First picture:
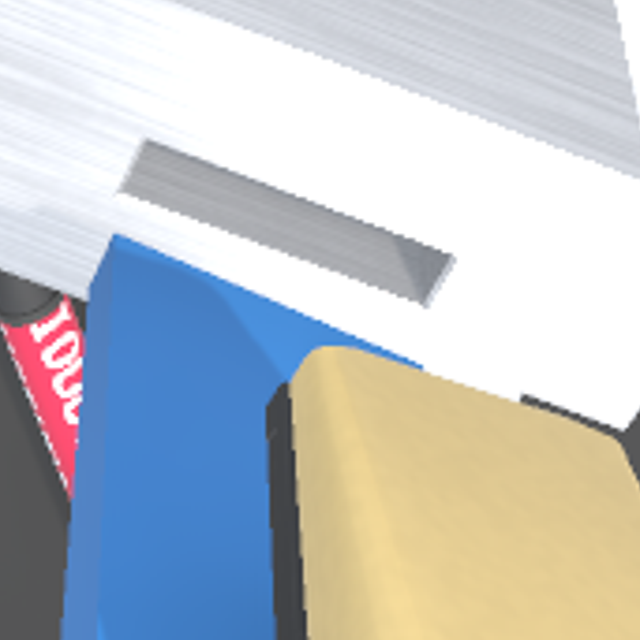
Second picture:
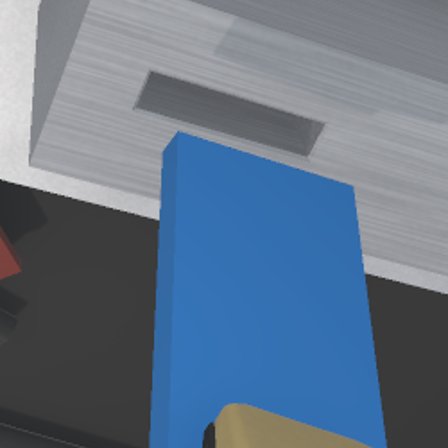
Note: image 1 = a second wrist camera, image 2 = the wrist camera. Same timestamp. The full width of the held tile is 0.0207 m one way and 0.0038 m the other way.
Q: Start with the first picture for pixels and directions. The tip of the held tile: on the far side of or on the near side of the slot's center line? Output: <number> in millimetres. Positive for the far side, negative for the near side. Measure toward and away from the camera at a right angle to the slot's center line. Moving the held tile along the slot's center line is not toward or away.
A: -0.4
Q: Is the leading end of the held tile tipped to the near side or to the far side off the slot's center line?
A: far side
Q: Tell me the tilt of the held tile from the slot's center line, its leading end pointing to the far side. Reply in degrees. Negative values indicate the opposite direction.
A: 20
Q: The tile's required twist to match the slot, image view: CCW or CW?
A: CCW
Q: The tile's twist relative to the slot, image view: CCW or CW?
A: CW
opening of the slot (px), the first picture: (286, 227)
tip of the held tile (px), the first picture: (256, 325)
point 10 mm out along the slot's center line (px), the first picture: (277, 334)
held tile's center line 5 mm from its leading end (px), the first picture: (262, 359)
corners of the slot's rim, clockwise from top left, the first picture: (145, 142), (452, 258), (422, 310), (120, 196)
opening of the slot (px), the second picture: (232, 117)
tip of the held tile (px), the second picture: (259, 167)
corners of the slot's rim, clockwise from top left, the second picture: (151, 72), (326, 125), (308, 159), (136, 109)
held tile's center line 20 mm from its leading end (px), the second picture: (267, 345)
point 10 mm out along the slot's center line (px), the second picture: (248, 165)
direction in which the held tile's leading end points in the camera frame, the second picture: [0.02, -0.75, 0.67]
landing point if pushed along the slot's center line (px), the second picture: (243, 120)
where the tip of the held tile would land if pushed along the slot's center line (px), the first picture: (267, 220)
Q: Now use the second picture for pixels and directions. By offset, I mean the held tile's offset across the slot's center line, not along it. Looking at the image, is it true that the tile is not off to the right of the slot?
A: No
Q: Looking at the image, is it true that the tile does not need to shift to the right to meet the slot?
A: Yes
